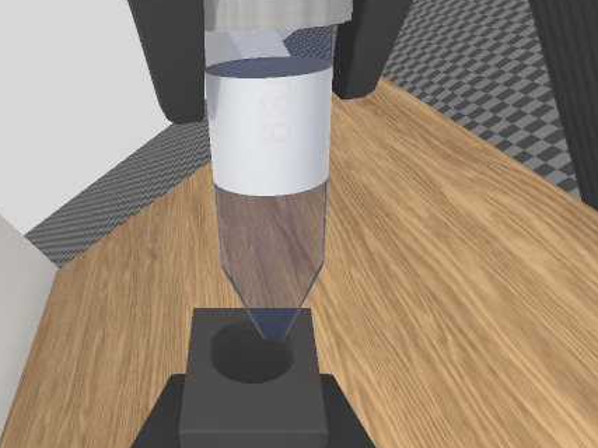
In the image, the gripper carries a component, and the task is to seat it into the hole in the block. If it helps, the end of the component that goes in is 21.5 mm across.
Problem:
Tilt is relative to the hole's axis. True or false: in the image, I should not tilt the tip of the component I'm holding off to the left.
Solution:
False
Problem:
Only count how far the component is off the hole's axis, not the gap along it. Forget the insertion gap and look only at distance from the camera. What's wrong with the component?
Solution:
Too close to the camera.
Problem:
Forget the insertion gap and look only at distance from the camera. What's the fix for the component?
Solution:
Move it away from the camera.
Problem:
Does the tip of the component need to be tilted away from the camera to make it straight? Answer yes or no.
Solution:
yes
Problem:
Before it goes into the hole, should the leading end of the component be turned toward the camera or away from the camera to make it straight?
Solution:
away
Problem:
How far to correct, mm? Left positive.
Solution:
5.1 mm
